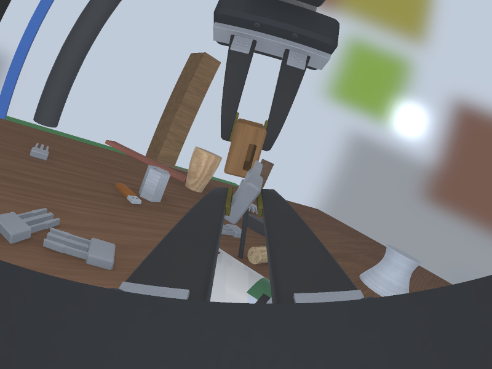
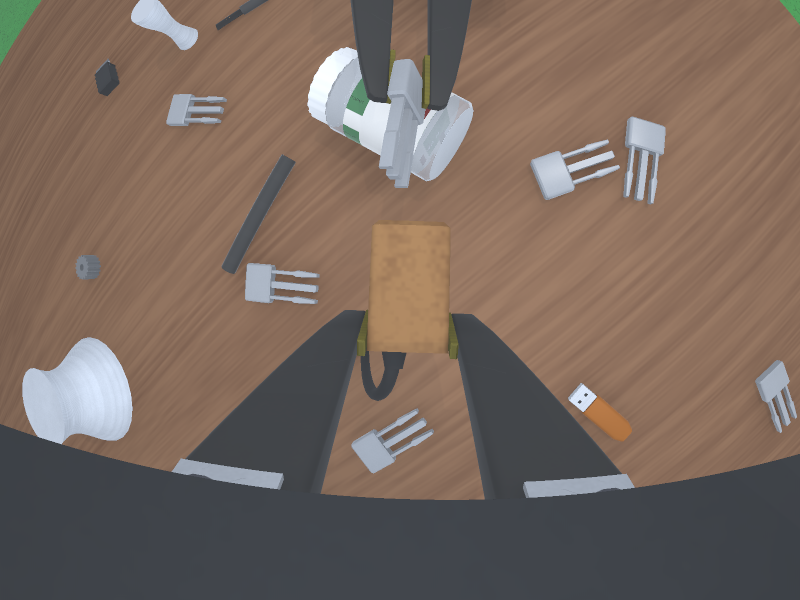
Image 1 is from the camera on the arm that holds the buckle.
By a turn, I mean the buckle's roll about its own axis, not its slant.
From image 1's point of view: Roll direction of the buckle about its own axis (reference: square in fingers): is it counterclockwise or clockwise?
Clockwise
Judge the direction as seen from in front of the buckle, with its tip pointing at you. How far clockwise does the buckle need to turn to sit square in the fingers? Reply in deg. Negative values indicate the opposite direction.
32
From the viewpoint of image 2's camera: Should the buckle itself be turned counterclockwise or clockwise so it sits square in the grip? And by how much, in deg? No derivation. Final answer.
Clockwise, 32°
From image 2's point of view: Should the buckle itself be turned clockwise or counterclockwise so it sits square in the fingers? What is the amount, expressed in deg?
Clockwise, 32°
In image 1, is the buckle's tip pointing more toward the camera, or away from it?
Away
